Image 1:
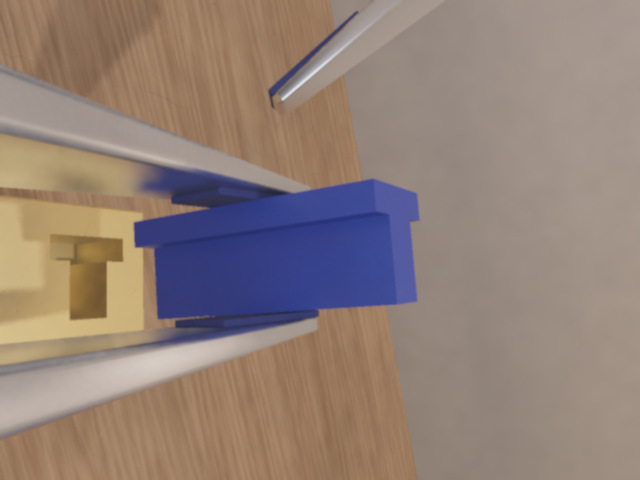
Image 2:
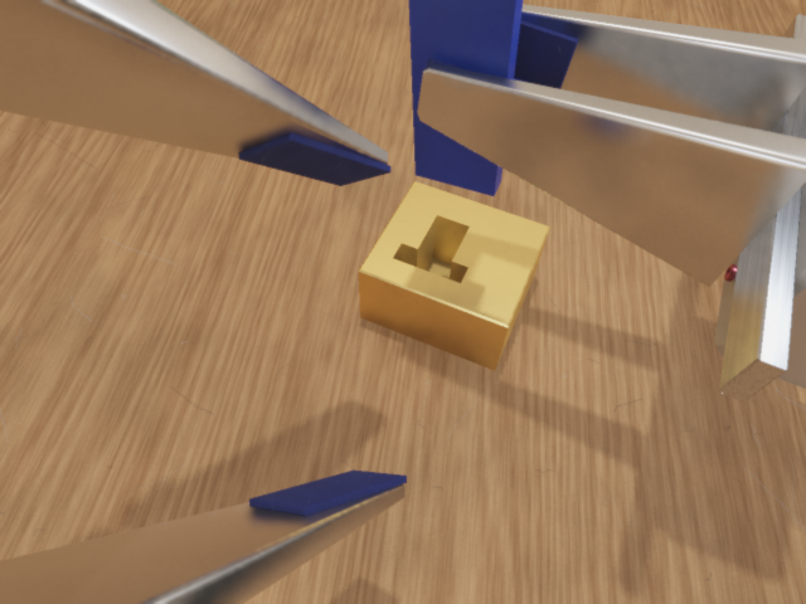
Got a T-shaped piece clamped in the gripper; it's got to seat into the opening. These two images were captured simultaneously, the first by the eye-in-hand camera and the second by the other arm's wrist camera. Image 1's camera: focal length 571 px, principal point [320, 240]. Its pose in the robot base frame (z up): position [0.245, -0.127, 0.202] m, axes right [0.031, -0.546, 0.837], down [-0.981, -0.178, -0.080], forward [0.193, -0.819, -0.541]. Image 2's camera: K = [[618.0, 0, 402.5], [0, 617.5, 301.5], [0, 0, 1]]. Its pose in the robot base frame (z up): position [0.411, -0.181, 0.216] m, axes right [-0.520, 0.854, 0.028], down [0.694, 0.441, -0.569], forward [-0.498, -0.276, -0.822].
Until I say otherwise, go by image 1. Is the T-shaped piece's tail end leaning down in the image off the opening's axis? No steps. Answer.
No

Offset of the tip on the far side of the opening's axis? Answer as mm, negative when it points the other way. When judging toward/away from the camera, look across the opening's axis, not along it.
-5.9

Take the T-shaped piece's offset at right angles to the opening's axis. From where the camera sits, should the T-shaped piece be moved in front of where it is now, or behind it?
behind

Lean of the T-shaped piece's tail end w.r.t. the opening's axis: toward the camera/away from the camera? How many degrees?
Away, 4 degrees

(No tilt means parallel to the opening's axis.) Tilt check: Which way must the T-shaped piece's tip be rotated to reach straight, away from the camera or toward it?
The tip must be rotated 4° away from the camera.
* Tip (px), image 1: [171, 271]
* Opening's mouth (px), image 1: [88, 277]
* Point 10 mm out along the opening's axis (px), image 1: [107, 276]
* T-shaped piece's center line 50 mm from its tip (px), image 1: [323, 253]
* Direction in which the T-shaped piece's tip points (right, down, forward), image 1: [-0.87, 0.11, 0.48]
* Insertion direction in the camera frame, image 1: [-0.84, 0.08, 0.54]
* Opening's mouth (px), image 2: [440, 245]
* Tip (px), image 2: [468, 158]
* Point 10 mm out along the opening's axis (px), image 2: [442, 227]
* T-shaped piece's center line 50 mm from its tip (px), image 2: [476, 14]
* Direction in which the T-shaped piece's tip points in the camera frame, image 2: [0.04, 0.56, 0.83]
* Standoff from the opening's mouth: 46.8 mm
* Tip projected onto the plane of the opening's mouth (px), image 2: [454, 249]
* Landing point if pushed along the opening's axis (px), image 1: [73, 278]

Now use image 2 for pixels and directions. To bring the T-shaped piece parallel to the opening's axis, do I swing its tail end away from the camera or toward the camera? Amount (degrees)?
Away, 1 degree

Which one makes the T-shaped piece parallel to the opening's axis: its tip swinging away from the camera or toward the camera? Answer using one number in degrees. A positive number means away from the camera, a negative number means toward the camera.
-1
